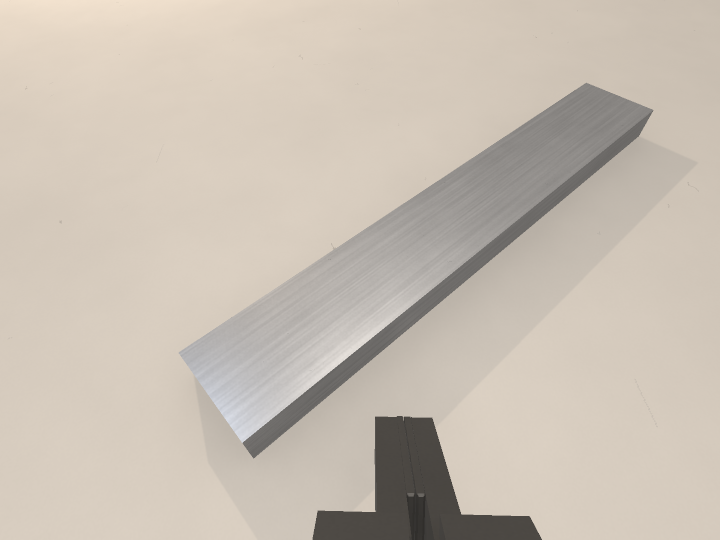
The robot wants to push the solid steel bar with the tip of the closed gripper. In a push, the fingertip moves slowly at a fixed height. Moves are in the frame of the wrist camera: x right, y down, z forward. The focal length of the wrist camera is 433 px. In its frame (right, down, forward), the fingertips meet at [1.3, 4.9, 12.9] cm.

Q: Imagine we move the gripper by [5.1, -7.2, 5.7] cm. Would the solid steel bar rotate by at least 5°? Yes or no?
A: No
